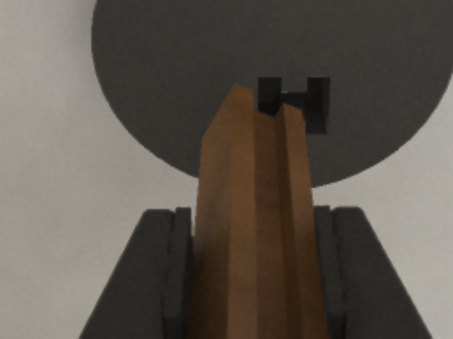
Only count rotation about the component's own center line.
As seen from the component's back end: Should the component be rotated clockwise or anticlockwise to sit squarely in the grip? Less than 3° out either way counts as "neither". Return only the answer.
anticlockwise
